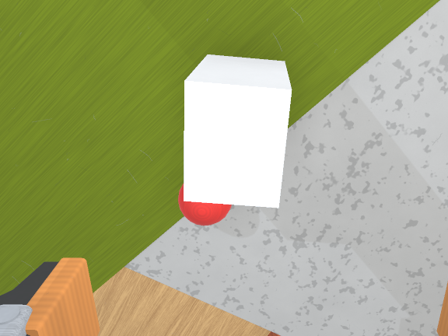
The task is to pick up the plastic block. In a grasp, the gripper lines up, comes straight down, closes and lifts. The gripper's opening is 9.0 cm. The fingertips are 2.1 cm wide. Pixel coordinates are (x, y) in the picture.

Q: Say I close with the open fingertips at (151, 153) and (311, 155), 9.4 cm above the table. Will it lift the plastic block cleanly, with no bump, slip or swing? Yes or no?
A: No
